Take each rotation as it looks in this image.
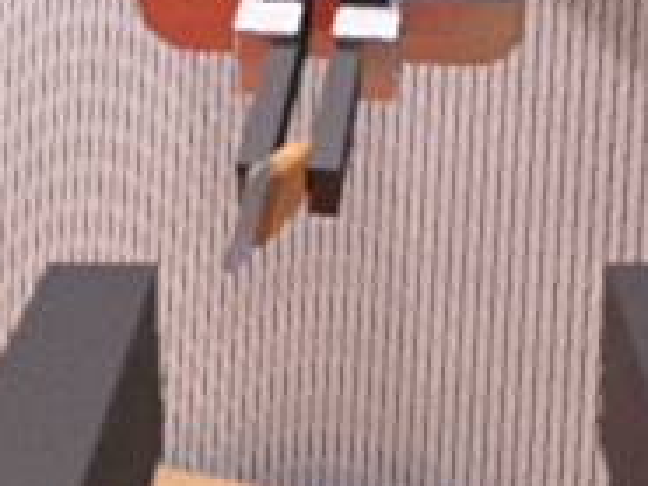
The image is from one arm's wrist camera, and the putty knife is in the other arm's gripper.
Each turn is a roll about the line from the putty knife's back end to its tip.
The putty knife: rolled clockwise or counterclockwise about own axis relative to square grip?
Clockwise
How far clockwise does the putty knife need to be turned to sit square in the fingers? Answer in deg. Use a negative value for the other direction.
-11
